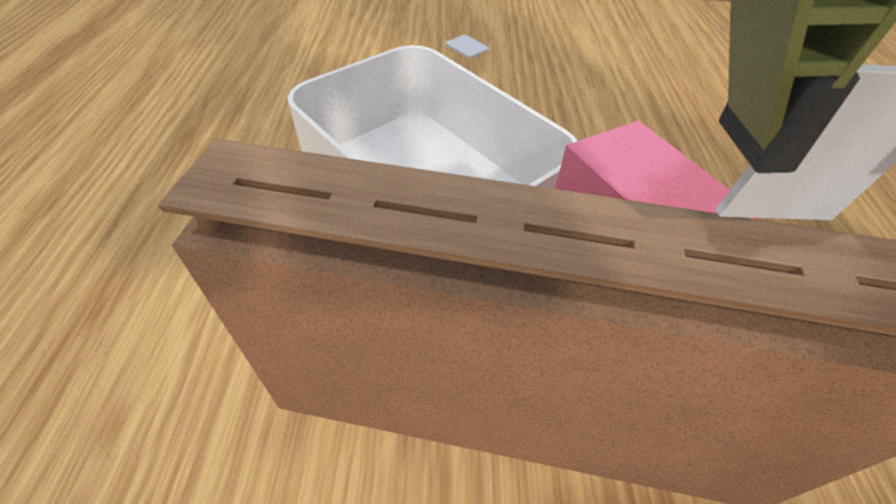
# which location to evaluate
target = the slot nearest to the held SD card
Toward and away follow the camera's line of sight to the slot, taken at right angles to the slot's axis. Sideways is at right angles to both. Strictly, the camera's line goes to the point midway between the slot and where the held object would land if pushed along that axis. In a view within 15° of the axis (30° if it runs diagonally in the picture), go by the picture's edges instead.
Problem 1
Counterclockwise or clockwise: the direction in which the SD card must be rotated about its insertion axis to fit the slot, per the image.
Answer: clockwise
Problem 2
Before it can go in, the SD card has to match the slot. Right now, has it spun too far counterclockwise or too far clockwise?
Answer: counterclockwise
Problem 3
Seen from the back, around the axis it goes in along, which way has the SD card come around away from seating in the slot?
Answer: Counterclockwise
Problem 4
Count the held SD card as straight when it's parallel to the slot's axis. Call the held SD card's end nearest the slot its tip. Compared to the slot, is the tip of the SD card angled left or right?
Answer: Left.
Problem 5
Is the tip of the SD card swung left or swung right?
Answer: It's swung left.
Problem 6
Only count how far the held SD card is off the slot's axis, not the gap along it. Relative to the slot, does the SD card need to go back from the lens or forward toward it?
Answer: Forward toward the lens, 3 mm.
